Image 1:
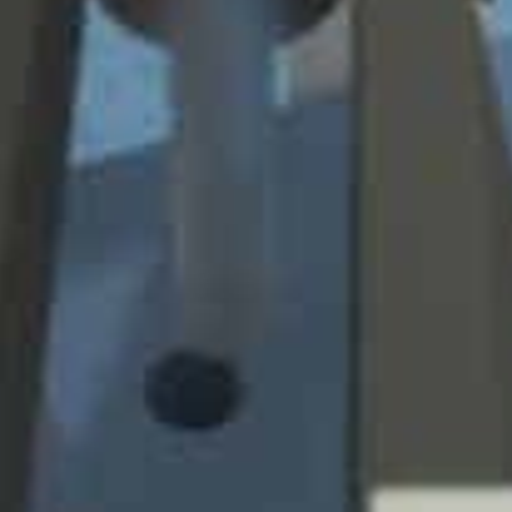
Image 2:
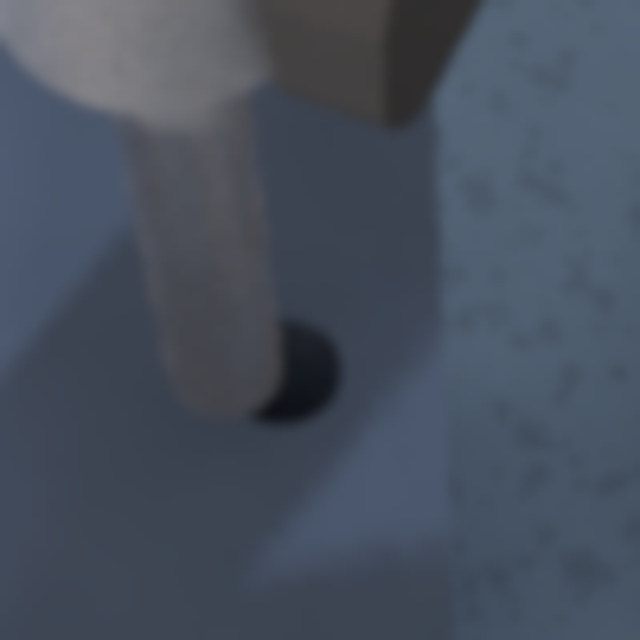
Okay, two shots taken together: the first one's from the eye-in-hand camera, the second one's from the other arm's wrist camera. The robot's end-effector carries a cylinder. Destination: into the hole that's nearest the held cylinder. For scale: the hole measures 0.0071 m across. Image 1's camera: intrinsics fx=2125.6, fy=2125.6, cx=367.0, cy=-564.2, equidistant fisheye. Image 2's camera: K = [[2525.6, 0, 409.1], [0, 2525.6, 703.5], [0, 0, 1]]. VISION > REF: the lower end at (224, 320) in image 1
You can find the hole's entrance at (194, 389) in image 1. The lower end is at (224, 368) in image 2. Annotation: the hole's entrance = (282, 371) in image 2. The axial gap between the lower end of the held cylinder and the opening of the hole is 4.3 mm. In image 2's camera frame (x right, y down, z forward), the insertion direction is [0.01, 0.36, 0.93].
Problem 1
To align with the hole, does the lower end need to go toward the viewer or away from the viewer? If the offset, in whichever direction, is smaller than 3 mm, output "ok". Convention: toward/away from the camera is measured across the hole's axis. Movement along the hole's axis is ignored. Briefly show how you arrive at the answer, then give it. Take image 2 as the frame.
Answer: Image 2: lower end at (224, 368), hole at (282, 371)
Image 1: lower end at (224, 320), hole at (194, 389)
Let g be the gap along the axis, d the offset away from image 2's camera, and s the offset to the right in image 2
s ≈ -3.2 mm
In image 2 it looks 0.5 mm out along the axis: 0.48 g + 0.88 d + 0.02 s = 0.5
In image 1 it looks 4.7 mm out along the axis: 0.52 g - 0.77 d - 0.36 s = 4.7
Solving: g = 4.3 mm, d = -1.7 mm
=> ok

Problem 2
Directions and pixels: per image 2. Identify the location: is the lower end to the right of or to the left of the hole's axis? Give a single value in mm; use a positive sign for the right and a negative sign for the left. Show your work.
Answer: Lower end at (224, 368), hole at (282, 371)
Gap along the axis ≈ 4.3 mm
Pushed straight in, it lands at (230, 404)
Its miss has a component of 55.9 px to the left
Scale that way ≈ 17.26 px/mm
Offset = 55.9 / 17.26 = 3.2 mm
=> -3.2
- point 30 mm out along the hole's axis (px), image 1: (183, 122)
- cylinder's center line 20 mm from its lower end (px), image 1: (221, 139)
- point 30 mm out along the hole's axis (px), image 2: (248, 64)
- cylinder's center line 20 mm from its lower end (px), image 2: (192, 173)
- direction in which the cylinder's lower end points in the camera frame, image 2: [0.01, 0.35, 0.94]
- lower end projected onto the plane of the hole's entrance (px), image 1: (225, 353)

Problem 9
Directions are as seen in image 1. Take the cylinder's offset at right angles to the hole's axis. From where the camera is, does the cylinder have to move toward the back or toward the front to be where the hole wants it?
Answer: front

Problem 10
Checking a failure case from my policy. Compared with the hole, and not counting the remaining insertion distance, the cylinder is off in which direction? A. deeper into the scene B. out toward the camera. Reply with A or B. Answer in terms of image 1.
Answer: A
